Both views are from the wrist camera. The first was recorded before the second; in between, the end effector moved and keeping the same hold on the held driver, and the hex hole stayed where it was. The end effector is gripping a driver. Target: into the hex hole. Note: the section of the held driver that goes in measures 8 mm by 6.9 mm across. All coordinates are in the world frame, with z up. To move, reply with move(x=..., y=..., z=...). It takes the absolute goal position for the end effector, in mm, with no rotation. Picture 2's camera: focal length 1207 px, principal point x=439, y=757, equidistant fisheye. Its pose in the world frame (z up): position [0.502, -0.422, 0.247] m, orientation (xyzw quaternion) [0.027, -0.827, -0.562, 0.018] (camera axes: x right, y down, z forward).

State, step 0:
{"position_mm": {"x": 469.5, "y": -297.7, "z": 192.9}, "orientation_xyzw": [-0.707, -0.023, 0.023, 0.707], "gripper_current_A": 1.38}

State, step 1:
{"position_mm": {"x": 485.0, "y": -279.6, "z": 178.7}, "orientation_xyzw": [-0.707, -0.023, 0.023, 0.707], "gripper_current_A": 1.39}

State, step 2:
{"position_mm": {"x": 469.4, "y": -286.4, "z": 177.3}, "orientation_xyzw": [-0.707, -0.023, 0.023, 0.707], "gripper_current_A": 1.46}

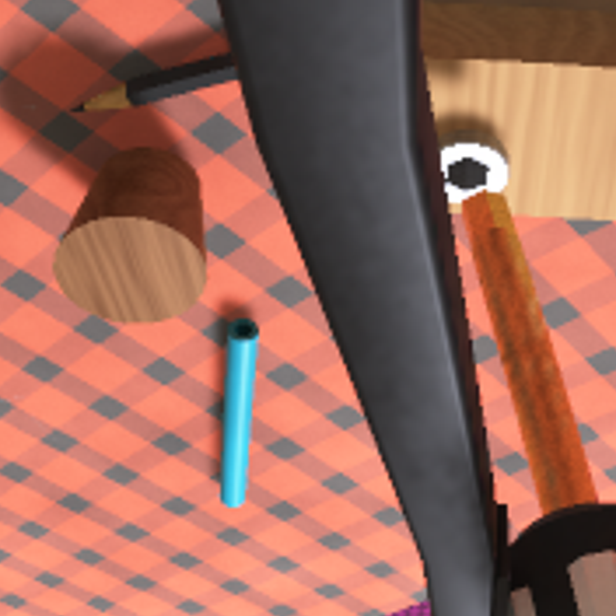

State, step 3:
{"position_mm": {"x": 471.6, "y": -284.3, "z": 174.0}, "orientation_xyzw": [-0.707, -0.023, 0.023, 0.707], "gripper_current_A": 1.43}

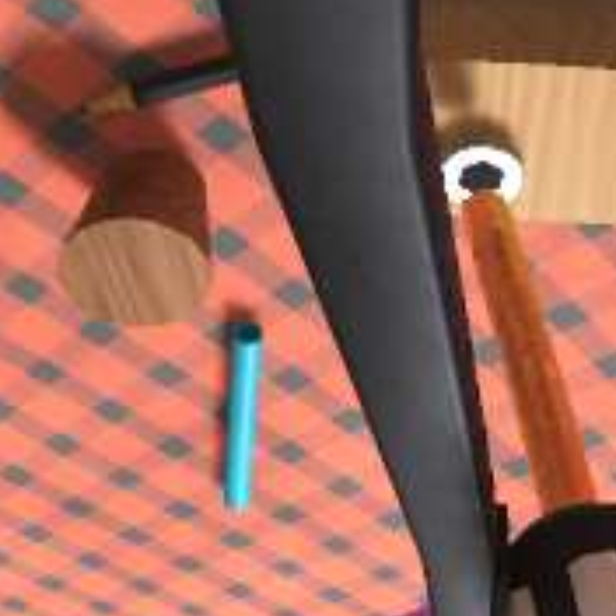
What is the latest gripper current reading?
1.43 A
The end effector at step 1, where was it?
{"x": 485.0, "y": -279.6, "z": 178.7}
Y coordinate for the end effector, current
-284.3
